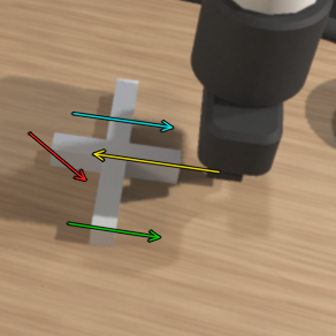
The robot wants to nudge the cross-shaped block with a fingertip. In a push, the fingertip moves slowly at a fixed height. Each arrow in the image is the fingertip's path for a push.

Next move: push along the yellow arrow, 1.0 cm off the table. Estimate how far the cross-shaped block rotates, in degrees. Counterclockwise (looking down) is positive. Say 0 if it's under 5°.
0
